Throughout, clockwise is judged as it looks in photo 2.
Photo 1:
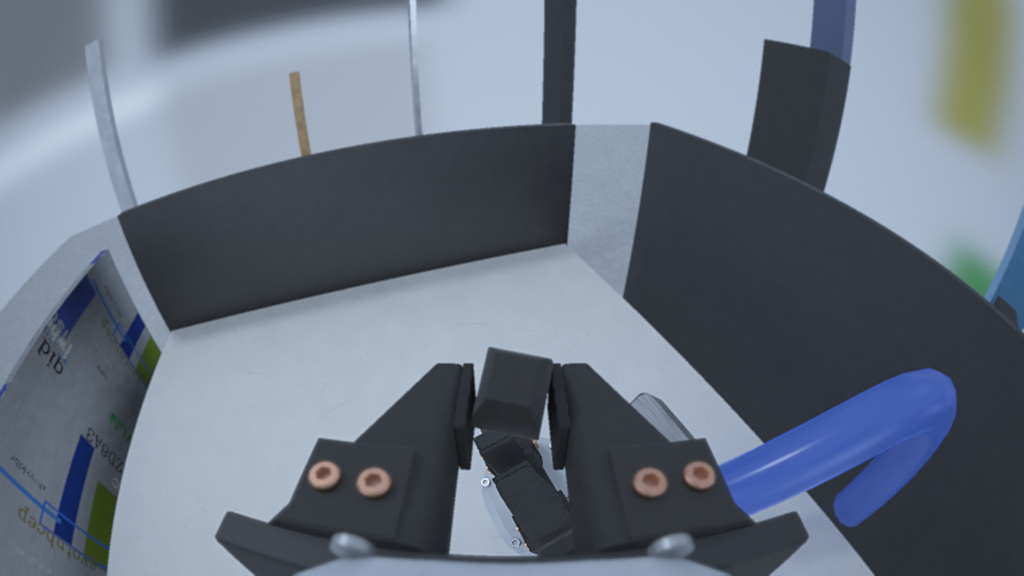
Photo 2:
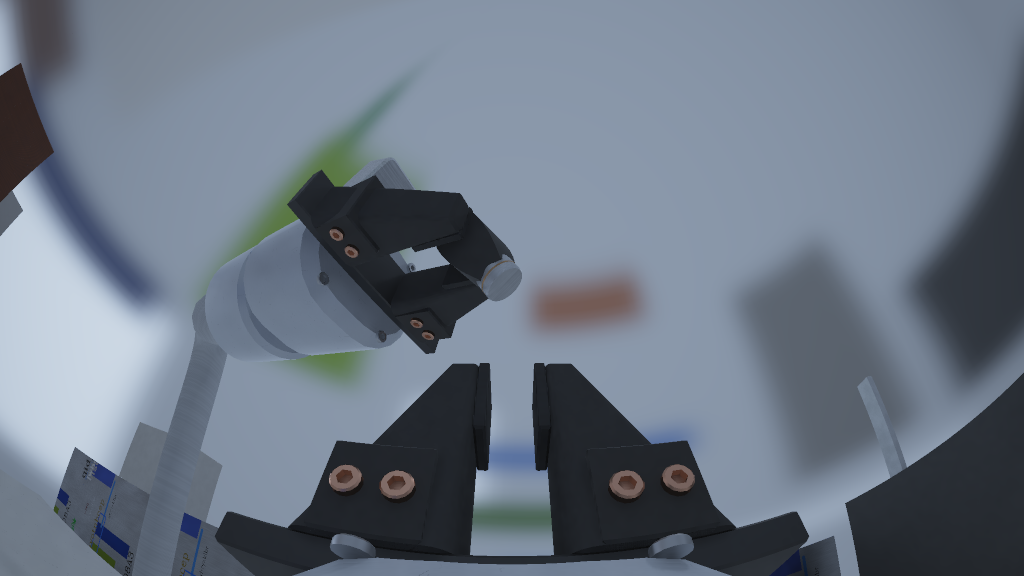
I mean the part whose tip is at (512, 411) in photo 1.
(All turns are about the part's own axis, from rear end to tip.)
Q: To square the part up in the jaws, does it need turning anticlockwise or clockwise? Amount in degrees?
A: 12° clockwise
